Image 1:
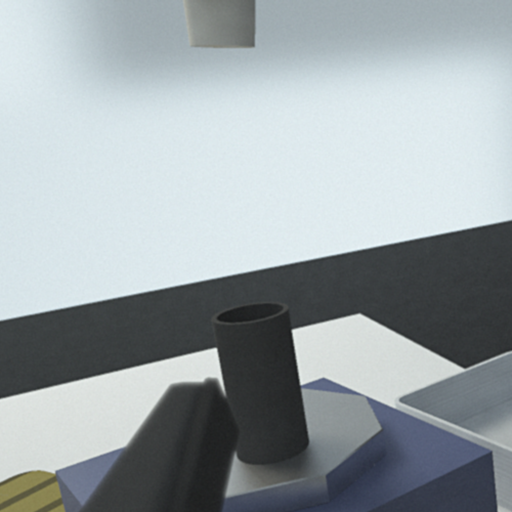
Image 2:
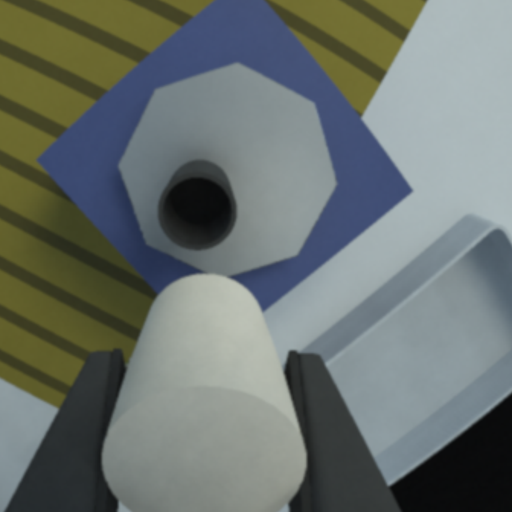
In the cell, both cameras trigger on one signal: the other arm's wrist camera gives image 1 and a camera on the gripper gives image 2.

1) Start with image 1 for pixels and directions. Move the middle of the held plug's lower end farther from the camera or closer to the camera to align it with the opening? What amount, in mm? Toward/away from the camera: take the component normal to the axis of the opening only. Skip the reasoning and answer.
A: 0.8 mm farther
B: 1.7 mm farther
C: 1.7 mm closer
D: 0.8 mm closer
C
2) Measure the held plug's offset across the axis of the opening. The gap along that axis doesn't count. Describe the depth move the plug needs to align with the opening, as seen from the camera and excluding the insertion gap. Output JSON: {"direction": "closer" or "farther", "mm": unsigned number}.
{"direction": "closer", "mm": 1.7}
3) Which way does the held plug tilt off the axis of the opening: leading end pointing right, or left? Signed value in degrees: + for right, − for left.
-6
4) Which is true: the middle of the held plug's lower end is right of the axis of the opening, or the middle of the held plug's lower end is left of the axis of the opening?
right
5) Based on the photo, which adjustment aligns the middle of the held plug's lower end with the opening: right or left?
left
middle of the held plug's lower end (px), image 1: (222, 46)
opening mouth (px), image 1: (250, 312)
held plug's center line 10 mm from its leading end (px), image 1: (220, 13)
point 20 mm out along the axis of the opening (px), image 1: (240, 256)
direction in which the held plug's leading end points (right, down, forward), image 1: [-0.01, 0.97, 0.26]
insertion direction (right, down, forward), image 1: [0.09, 0.96, 0.26]
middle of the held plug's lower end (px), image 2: (205, 327)
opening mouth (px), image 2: (197, 211)
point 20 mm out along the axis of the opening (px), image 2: (195, 223)
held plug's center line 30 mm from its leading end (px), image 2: (204, 441)
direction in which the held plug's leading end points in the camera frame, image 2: [0.01, -0.40, 0.91]
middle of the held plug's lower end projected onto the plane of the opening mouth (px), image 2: (207, 225)
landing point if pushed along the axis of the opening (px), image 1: (265, 308)
